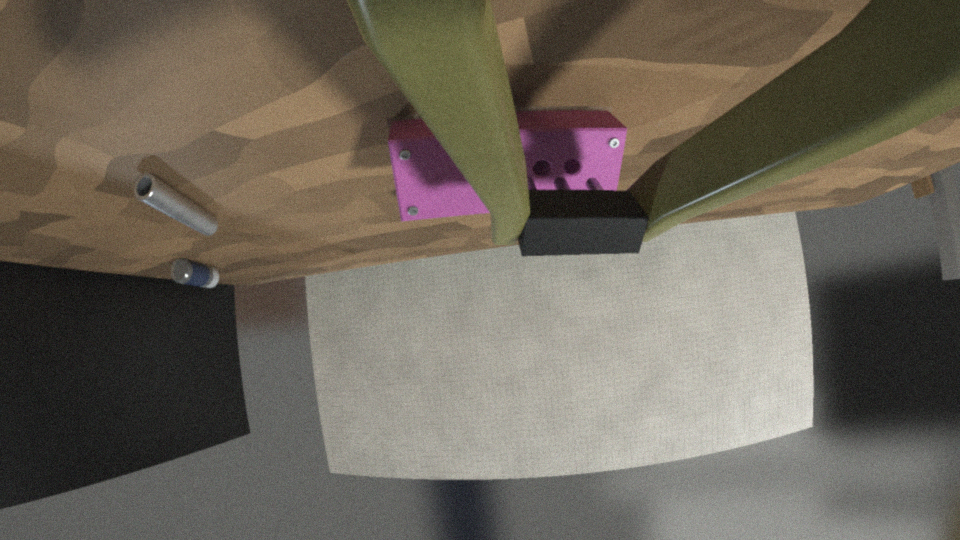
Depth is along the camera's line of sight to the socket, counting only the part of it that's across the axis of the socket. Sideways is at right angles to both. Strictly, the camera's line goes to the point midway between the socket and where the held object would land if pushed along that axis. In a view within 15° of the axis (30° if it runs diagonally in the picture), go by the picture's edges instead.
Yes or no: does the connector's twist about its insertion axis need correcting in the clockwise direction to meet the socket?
No

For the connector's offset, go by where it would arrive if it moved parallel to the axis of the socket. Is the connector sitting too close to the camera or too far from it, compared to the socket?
Too far

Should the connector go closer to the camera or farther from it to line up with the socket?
Closer

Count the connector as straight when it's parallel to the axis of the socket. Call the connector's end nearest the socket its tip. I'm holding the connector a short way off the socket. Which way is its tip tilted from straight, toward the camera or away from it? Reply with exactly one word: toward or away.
away

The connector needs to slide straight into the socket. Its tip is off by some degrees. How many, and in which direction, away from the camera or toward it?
4 degrees, away from the camera.

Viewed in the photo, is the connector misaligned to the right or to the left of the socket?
Right

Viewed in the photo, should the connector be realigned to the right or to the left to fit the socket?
Left
